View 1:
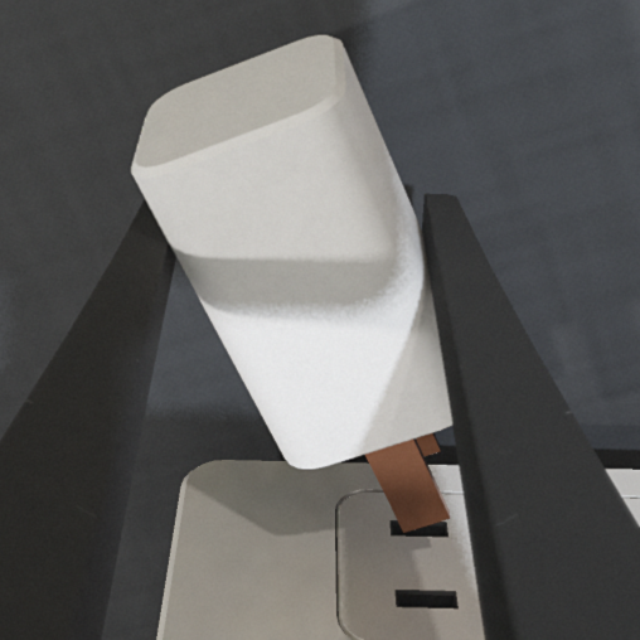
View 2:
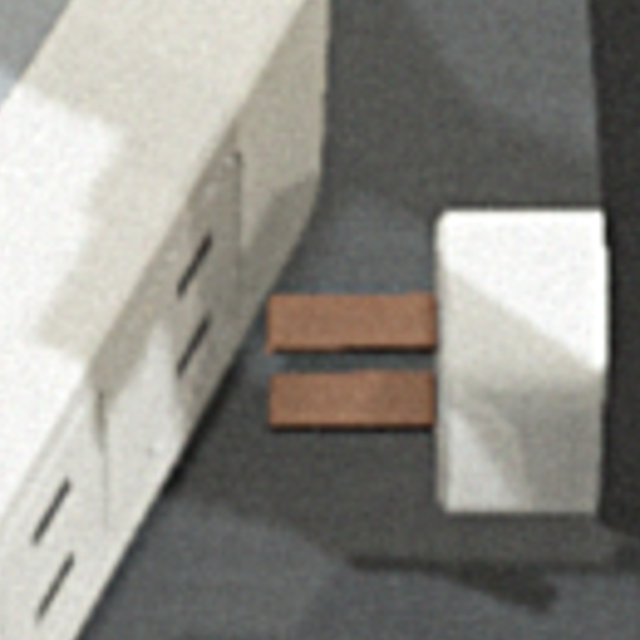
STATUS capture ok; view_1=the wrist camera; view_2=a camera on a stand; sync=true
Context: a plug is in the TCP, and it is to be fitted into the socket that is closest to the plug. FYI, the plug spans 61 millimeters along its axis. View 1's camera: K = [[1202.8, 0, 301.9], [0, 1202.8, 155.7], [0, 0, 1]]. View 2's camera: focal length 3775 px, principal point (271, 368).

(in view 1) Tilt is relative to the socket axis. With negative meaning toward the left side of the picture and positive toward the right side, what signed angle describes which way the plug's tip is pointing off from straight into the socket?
+22.9°

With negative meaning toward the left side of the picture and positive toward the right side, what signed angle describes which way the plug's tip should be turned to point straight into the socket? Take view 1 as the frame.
-22.9°

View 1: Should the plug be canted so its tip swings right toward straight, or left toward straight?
Left

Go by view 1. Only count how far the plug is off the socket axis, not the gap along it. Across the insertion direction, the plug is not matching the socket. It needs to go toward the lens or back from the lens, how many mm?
Toward the lens, 5.0 mm.

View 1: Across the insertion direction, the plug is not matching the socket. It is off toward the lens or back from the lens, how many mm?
Back from the lens, 5.0 mm.

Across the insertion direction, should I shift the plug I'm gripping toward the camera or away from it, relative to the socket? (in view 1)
I should shift it toward the camera.

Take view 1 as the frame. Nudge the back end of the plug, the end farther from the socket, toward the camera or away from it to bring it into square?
Away from it

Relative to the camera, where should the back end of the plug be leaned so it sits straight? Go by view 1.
Away from the camera

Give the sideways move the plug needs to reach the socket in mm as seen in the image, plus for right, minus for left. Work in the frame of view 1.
+0.7 mm
